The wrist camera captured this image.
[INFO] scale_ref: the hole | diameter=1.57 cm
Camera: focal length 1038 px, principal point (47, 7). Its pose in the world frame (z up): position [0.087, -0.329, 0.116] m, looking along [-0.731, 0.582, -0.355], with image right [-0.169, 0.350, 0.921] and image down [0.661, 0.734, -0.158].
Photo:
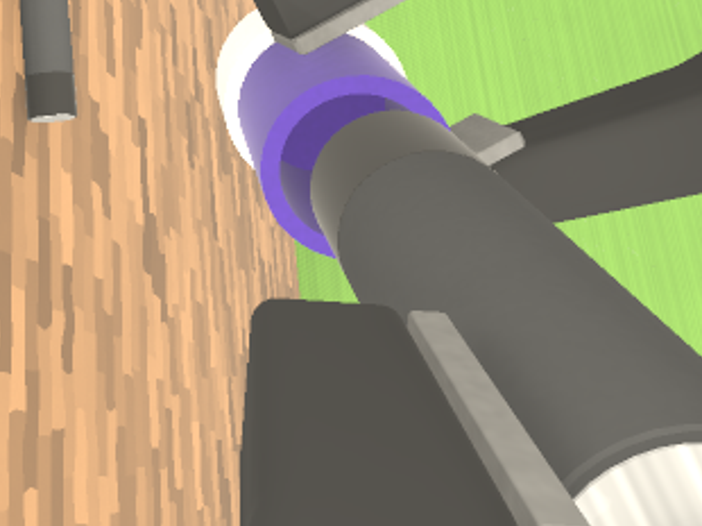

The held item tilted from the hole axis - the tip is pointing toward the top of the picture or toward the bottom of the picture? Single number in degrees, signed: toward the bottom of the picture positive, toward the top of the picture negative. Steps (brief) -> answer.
Tip at (390, 186)
30 mm back along its center line: (517, 351)
If it were straight, that would be at (510, 356)
The difference has a component of 5.4 px toward the top of the picture
At about 15.28 px/mm, that's 5.4 / 15.28 = 0.4 mm
Its tail end leans asin(0.4 / 30) = 1° that way, so its tip points toward the bottom of the picture
Answer: 1
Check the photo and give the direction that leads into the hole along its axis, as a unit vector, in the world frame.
[-0.85, 0.47, -0.25]
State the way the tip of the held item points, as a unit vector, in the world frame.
[-0.84, 0.48, -0.26]
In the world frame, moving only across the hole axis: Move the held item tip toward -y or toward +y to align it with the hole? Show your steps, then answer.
Move to the right ≈ -0.2 mm, along [-0.10, 0.31, 0.94]
Move toward the bottom of the picture ≈ 2.5 mm, along [0.52, 0.83, -0.22]
y: -0.2 × 0.31 + 2.5 × 0.83 = 2.0 mm
Answer: +y
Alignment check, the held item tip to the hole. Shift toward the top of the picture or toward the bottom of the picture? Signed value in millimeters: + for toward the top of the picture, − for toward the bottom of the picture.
-2.5
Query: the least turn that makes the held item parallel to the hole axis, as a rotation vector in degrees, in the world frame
[0, 1, 0]
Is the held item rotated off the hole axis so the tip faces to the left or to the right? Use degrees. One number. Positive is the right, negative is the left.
-1
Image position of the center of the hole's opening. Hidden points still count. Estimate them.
(358, 169)
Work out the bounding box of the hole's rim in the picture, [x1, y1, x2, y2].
[279, 94, 438, 242]
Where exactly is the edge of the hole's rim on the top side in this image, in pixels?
(362, 93)
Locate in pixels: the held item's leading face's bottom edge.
(386, 262)
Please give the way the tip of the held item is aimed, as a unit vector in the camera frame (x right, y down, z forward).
[0.07, -0.16, 0.98]
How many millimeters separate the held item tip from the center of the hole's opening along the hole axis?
12.0 mm
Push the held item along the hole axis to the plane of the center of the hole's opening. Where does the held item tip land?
(361, 145)
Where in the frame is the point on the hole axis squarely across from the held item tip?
(386, 213)
